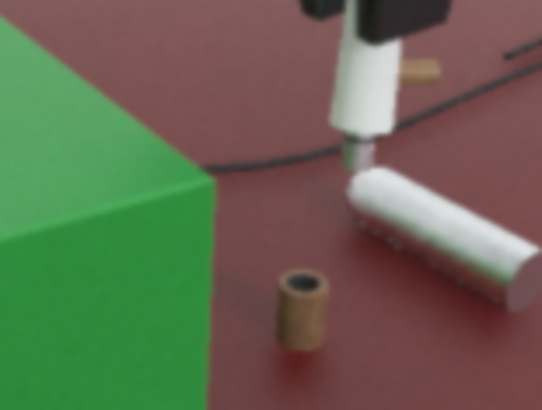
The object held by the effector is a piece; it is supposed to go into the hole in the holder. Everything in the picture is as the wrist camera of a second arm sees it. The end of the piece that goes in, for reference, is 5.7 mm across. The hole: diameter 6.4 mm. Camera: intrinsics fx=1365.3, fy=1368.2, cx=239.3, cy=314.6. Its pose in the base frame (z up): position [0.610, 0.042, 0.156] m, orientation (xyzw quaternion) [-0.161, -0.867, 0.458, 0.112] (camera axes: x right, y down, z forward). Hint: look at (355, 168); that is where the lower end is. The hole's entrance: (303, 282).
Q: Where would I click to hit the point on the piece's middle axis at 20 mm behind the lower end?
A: (368, 63)

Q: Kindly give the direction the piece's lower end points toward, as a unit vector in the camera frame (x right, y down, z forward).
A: [-0.09, 0.93, 0.35]

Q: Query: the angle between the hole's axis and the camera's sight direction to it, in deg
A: 58 degrees

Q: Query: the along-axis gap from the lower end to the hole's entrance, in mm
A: 23.2 mm

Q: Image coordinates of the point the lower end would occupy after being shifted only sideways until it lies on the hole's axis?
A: (312, 177)

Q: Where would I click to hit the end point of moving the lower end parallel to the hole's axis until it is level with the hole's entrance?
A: (345, 272)

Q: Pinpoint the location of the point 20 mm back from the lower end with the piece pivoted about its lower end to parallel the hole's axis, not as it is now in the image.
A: (366, 70)

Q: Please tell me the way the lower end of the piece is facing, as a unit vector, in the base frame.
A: [0.12, 0.19, -0.97]

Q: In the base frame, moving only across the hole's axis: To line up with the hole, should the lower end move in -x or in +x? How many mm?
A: +x, 9.4 mm

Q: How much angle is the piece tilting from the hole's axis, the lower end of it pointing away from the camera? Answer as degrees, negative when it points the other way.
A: -13

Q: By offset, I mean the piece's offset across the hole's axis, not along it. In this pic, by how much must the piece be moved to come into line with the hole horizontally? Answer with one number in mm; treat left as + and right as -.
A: +7.9 mm

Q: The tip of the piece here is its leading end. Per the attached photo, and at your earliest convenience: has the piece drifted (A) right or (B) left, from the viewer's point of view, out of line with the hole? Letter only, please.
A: A

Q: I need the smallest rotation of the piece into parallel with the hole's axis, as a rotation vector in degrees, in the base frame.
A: [-11, 7, 0]

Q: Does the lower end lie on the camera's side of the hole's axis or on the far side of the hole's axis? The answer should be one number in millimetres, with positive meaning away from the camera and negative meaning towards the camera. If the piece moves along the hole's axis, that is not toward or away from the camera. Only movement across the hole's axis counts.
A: 5.2

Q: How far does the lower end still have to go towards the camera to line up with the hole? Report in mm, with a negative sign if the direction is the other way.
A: 5.2
